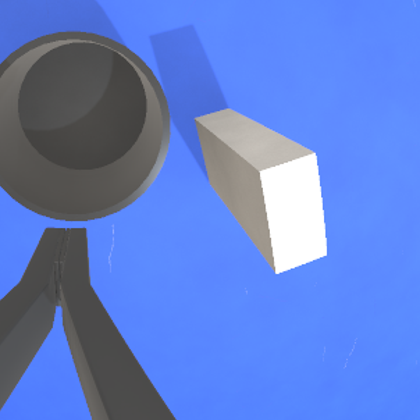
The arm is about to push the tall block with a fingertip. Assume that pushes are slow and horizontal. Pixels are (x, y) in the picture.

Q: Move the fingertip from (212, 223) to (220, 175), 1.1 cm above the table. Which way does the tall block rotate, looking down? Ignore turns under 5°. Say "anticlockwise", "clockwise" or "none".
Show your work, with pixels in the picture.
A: In the picture, it goes mostly up.
The center of mass is at (249, 173). Projected to the push's height, it's at (224, 150).
The push's line passes through the center of mass.
Pushing up, through the center of mass, slides it with almost no turn.
Answer: none
